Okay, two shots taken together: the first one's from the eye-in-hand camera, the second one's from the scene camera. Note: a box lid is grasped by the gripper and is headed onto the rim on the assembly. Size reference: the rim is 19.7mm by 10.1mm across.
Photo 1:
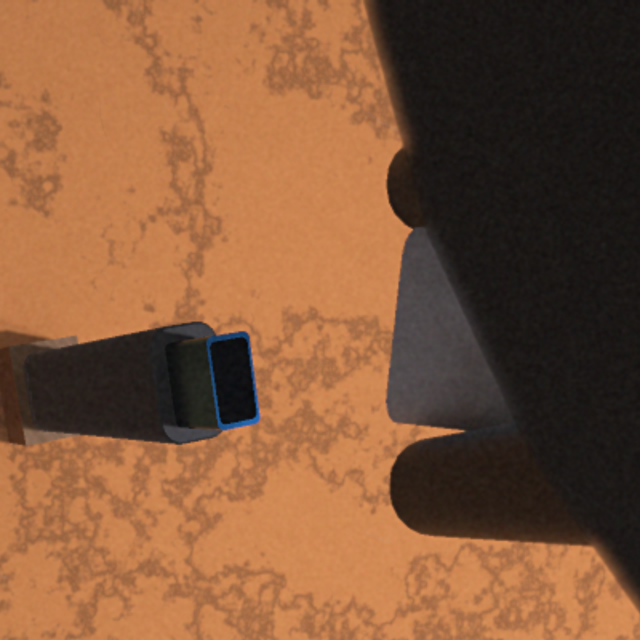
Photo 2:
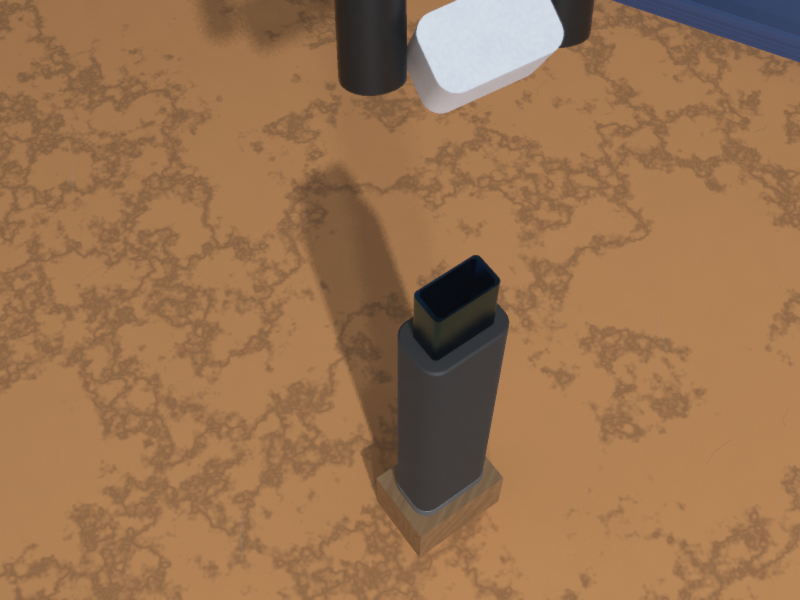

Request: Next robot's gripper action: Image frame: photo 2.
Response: Swing the box lid's back end 9° left and 27° to the far side, pivoting on its leading end. Roll it 9° counterclockwise, as seen from its back end. Move the box lid 1.3 mm right and 11.7 mm to the near side. Then push it straight on.

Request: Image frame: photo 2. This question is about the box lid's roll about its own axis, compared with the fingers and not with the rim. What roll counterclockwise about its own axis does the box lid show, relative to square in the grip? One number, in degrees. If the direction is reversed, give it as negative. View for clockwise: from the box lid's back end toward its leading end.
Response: 8
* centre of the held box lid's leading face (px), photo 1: [416, 327]
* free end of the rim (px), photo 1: [233, 380]
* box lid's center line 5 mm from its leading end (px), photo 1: [456, 329]
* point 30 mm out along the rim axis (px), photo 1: [319, 376]
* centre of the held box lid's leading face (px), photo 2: [471, 58]
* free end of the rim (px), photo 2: [457, 287]
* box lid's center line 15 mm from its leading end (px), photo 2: [486, 38]
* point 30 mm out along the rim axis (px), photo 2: [463, 217]
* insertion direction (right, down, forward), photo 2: [0.00, 0.49, 0.87]
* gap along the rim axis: 66.4 mm
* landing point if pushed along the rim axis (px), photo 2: [455, 245]
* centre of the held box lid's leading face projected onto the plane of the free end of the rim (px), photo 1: [187, 355]

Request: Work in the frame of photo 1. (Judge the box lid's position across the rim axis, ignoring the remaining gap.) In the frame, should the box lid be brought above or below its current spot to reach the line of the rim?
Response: Below

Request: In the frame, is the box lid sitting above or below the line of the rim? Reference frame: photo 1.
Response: Above
